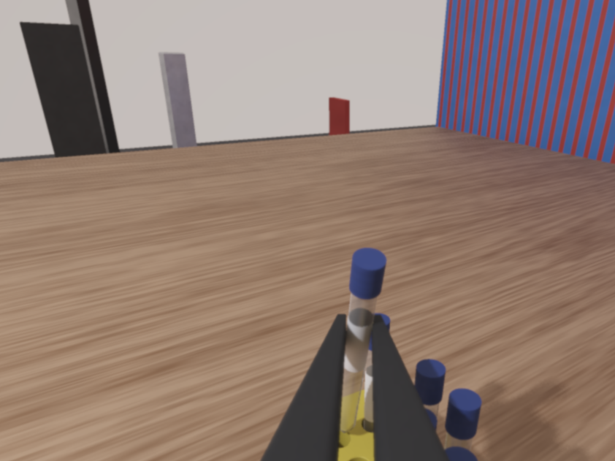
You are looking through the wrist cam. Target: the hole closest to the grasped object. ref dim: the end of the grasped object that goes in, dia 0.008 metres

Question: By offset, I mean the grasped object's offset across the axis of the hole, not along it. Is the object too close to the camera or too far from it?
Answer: Too far
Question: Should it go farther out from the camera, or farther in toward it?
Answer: Farther in toward the camera, 2 mm.
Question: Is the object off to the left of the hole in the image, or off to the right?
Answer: It's off to the right.
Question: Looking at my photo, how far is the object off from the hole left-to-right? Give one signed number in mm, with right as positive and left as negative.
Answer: +2 mm
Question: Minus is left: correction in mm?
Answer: -2 mm
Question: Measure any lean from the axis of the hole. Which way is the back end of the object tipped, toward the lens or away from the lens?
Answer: Toward the lens
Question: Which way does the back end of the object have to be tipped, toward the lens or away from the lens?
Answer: Away from the lens
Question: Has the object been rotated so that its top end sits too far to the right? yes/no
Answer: yes
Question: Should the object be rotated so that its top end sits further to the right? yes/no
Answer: no
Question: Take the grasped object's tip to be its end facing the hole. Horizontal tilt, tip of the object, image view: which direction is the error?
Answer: Left
